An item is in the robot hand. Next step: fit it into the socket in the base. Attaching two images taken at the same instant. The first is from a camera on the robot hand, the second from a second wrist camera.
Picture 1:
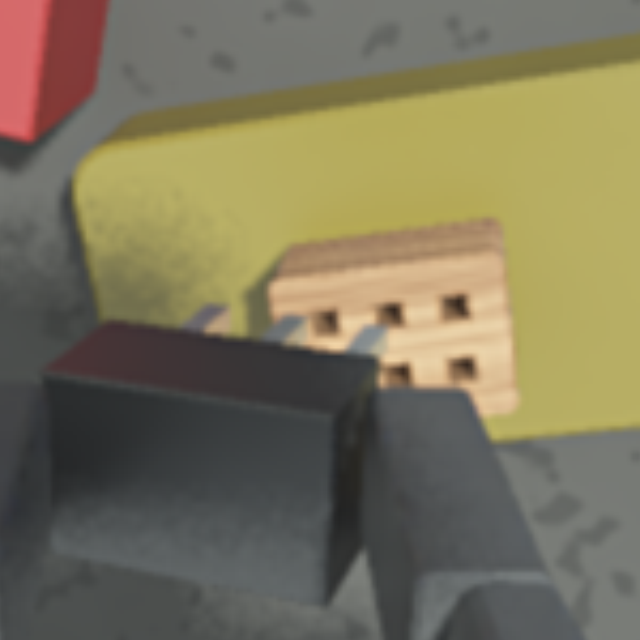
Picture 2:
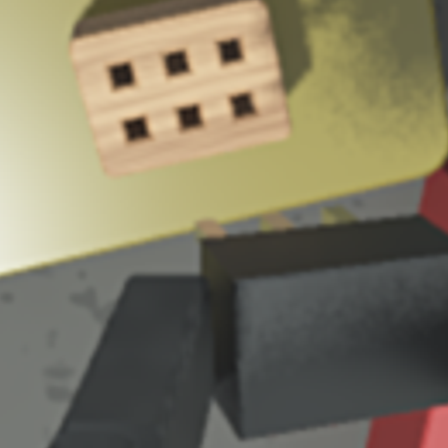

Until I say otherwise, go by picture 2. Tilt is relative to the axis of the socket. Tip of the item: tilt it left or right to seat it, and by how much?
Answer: Right by 10.8°
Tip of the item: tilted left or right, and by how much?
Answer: Left by 10.8°
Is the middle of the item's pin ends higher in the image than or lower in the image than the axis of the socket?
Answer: Lower
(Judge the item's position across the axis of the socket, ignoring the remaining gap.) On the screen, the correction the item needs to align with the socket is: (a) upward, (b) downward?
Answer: (a) upward
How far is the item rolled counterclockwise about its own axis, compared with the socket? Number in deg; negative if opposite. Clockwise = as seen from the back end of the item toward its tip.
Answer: -11.2
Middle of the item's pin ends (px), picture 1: (294, 364)
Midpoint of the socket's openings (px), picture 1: (392, 348)
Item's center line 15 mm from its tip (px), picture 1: (243, 422)
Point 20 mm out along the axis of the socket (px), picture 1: (381, 410)
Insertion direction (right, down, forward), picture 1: [0.17, -0.42, 0.89]
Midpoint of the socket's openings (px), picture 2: (183, 90)
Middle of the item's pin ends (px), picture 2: (269, 253)
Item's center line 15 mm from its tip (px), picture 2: (310, 296)
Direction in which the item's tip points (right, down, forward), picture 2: [-0.35, -0.38, 0.86]
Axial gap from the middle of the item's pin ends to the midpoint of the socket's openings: 38 mm
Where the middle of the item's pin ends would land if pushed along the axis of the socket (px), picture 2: (240, 167)
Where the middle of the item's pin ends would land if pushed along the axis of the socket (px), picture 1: (333, 252)
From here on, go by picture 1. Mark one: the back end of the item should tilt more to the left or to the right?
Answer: right
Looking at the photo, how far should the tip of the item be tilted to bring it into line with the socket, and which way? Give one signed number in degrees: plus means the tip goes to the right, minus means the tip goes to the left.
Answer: -10.5°
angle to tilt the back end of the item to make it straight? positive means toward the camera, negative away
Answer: +2.5°
